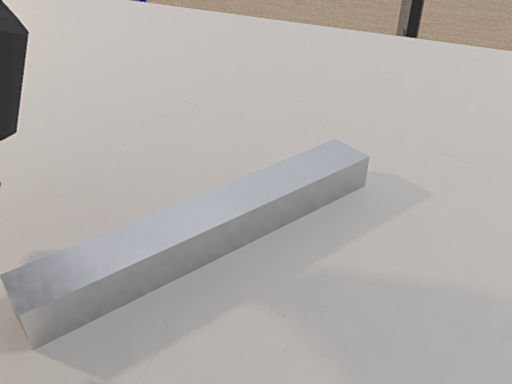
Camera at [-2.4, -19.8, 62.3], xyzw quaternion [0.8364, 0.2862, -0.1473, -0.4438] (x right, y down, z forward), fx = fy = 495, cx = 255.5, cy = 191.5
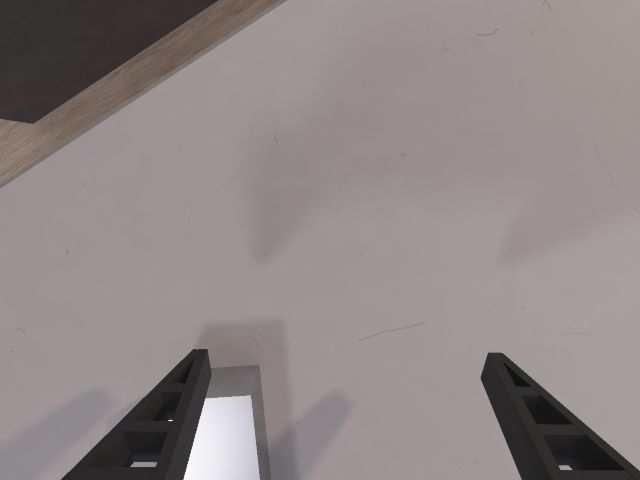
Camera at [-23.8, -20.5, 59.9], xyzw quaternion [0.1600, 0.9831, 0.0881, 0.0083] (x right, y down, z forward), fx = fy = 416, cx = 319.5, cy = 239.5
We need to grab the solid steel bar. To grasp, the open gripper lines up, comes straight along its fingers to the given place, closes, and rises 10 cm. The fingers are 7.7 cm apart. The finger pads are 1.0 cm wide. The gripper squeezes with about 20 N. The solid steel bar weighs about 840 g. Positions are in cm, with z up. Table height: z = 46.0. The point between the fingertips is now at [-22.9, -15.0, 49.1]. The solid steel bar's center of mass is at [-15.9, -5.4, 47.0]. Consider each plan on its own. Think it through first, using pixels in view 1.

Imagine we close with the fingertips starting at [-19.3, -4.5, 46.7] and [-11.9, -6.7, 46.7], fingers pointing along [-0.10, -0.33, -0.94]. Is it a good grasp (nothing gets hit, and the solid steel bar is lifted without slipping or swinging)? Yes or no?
Open fingertips: [179, 196] and [263, 276]
Their height above the table: 0.7 cm
Way in: clear.
The fingers overlap it by 1.6 cm from their tips.
Width at the pads: 2.7 cm
Once gripped, the pads press on it head-on.
Weight: about 840 g
Center of mass: [216, 222]
The pads can hold that.
Answer: Yes

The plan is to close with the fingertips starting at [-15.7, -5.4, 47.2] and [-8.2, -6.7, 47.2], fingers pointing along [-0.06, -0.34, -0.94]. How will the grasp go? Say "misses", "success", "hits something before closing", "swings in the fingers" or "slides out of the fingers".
Open fingertips: [218, 220] and [338, 307]
Their height above the table: 1.2 cm
Way in: a finger hits the solid steel bar at [227, 198].
Answer: hits something before closing
